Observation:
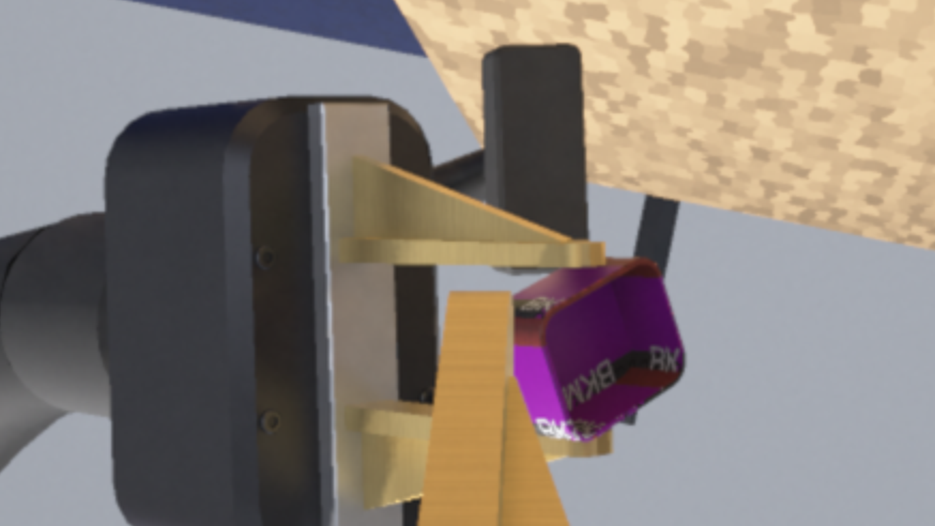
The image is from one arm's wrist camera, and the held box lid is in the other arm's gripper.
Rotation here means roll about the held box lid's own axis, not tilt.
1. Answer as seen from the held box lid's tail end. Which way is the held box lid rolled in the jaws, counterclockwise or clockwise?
clockwise
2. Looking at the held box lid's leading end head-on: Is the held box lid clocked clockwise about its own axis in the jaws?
no
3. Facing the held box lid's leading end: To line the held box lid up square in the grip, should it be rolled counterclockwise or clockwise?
clockwise
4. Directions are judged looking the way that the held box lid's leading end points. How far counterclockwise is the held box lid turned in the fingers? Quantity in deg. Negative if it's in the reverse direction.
-19.6
